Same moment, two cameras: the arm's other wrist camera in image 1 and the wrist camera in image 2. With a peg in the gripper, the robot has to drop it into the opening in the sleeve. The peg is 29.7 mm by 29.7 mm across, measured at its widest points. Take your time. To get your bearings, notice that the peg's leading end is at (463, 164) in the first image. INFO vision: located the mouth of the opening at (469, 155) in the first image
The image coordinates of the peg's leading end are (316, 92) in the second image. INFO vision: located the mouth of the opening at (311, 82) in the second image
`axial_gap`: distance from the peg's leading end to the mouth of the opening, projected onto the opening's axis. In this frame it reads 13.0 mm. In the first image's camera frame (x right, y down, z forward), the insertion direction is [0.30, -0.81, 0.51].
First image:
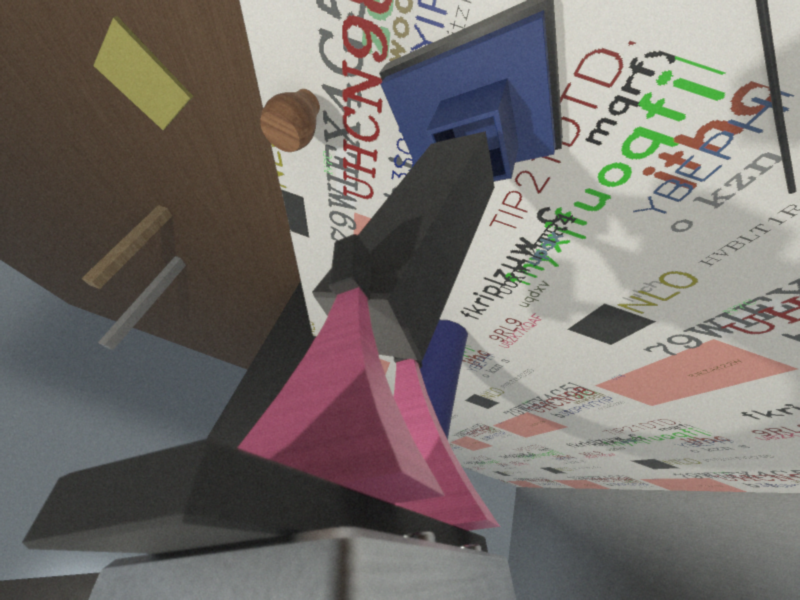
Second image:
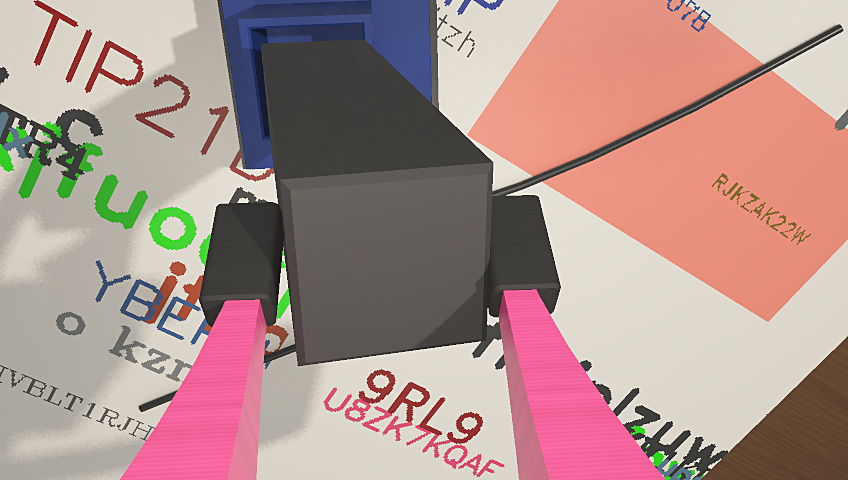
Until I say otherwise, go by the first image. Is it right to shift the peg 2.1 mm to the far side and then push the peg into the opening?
No. Tilt the peg's back end 6° right and 8° to the far side, pivoting on its tip. Then make that move, and push it straight in.
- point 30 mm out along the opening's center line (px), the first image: (458, 188)
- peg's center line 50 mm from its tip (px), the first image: (434, 213)
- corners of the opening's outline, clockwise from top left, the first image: (432, 134), (493, 117), (505, 175), (450, 185)
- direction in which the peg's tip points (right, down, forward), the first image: [0.38, -0.70, 0.61]
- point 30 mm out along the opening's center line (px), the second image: (303, 107)
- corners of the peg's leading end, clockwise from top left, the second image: (265, 47), (360, 43), (363, 133), (274, 139)
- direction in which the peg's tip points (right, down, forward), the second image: [-0.23, -0.41, 0.88]
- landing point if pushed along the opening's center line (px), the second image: (319, 82)
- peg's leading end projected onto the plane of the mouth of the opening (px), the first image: (468, 151)
